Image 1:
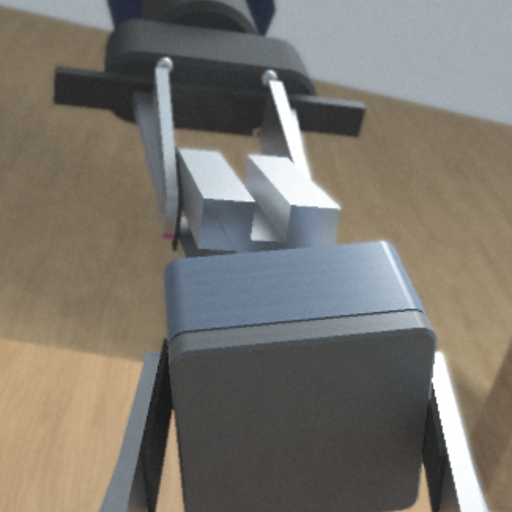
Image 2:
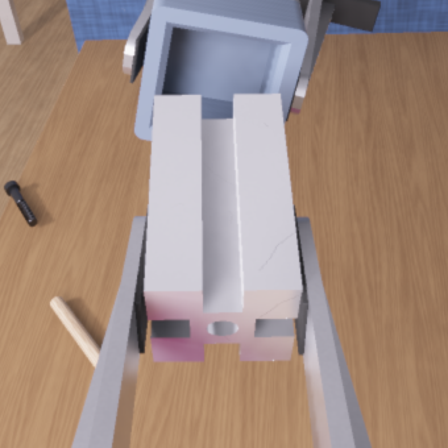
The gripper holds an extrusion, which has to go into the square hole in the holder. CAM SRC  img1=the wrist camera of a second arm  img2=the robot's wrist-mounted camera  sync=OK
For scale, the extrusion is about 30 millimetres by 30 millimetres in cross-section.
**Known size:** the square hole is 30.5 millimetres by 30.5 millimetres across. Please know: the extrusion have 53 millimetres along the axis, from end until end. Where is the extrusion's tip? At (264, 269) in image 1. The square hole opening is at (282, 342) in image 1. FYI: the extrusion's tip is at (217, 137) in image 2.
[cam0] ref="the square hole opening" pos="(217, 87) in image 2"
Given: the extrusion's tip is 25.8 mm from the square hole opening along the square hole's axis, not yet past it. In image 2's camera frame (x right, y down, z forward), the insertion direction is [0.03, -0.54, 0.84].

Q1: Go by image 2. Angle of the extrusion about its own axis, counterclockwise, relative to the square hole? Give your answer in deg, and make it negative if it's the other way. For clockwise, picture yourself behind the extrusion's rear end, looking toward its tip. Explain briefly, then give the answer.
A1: Across its tip, its midline runs from (157, 137) to (276, 136)
Matched to the square hole, that would run from (158, 130) to (274, 143)
So it's rolled about 11° counterclockwise
So: 11
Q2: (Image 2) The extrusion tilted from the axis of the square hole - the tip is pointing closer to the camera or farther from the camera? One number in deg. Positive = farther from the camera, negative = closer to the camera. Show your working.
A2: If it were straight, the extrusion would be seen about 33° from end-on
It's seen about 48° from end-on
Its rear end leans 48 - 33 = 15° farther from the camera, so its tip points closer to the camera
So: -15
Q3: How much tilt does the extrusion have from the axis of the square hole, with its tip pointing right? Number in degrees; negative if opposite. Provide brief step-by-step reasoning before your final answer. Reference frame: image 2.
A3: Tip at (217, 137)
50 mm back along its center line: (222, 315)
If it were straight, that would be at (216, 276)
The difference has a component of 6.6 px right
At about 4.97 px/mm, that's 6.6 / 4.97 = 1.3 mm
Its rear end leans asin(1.3 / 50) = 1° that way, so its tip points left
So: -1
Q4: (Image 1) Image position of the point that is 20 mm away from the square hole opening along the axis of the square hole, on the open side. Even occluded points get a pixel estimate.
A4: (268, 284)
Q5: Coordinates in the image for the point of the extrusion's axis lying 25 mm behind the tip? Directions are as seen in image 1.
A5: (244, 236)
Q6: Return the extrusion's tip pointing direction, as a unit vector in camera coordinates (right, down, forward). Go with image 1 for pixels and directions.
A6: [0.22, 0.32, -0.92]
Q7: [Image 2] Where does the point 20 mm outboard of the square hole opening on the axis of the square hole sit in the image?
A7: (217, 125)
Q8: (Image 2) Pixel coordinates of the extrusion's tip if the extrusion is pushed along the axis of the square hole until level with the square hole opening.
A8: (217, 87)
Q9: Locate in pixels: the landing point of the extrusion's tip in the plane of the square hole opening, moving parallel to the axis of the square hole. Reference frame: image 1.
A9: (282, 342)
